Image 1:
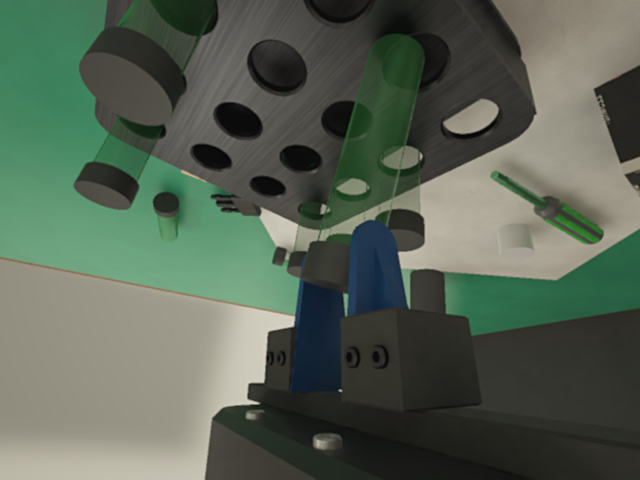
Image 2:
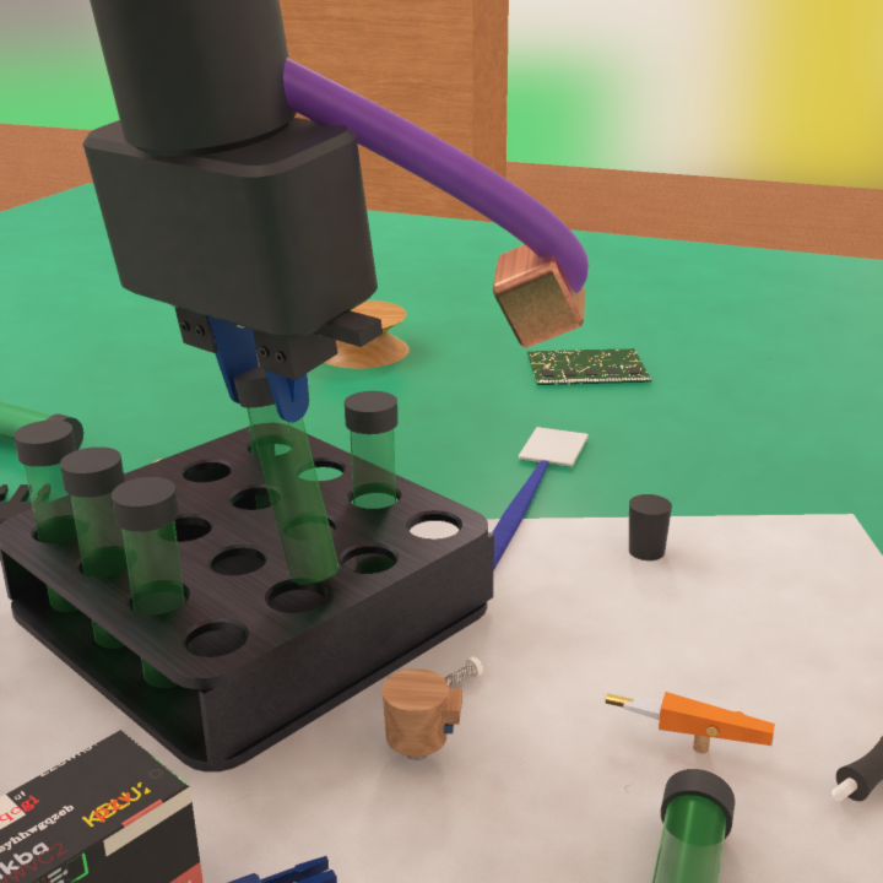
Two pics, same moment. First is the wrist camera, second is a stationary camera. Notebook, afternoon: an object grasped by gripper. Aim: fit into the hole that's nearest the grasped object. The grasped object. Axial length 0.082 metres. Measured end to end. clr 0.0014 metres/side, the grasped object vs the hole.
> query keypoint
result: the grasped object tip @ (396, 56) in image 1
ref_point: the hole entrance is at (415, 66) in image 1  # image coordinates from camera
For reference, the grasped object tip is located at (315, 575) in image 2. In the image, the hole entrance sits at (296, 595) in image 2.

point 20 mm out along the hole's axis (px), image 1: (415, 104)
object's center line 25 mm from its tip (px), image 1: (381, 118)
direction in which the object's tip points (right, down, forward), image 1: [0.26, -0.94, 0.23]
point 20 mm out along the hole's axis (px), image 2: (293, 549)
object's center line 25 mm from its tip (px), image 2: (300, 514)
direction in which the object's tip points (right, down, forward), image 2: [0.20, 0.94, 0.27]
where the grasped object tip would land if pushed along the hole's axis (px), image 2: (316, 584)
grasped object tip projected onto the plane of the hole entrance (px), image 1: (397, 48)
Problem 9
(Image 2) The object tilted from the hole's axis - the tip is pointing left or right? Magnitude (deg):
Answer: 9 degrees right
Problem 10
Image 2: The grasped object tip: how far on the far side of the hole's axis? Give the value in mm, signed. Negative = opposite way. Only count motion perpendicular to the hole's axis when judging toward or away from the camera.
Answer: +6
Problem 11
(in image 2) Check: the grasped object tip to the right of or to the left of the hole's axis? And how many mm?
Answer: 8 mm right
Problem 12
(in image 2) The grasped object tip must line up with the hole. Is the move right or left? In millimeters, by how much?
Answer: 8 mm left
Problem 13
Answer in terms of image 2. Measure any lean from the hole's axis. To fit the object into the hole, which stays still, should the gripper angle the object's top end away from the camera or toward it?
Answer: Angle the top end 10 degrees toward the camera.
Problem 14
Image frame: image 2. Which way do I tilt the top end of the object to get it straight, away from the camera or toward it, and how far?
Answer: Toward the camera, 10 degrees
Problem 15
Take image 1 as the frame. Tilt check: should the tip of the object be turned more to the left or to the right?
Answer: left
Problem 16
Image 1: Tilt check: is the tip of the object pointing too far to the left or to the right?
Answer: right
